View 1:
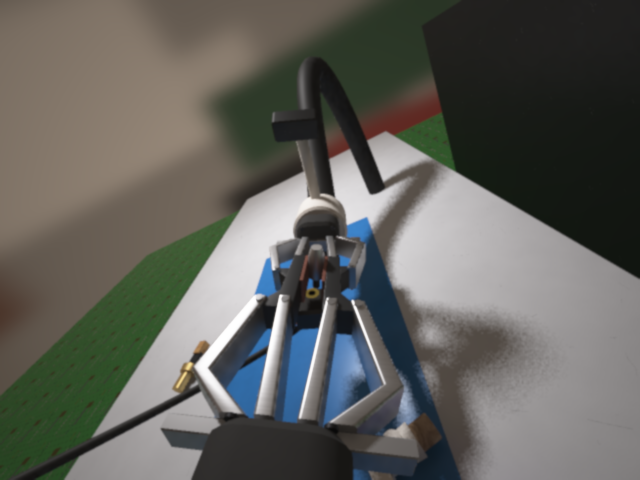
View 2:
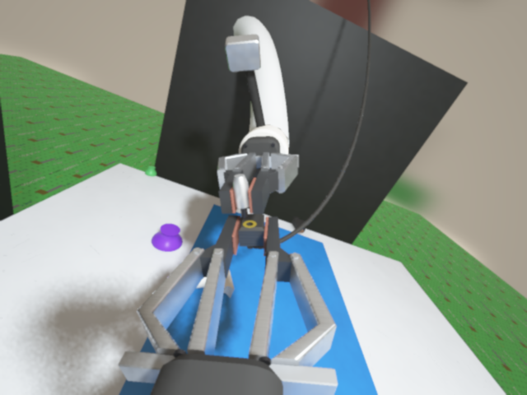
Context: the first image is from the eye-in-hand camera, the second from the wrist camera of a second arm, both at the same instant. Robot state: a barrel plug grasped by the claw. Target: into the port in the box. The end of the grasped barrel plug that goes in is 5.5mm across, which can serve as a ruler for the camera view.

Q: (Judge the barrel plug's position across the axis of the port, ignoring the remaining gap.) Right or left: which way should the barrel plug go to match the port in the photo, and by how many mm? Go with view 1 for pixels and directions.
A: Left, 3.8 mm

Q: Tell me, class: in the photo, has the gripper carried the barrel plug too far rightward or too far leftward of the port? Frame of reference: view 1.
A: It has carried it too far rightward.

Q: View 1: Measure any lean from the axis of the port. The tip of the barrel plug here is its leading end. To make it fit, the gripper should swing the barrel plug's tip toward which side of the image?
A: Right

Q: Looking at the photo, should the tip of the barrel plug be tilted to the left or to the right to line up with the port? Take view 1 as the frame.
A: To the right.

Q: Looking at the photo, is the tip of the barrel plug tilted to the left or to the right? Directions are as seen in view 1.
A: To the left.
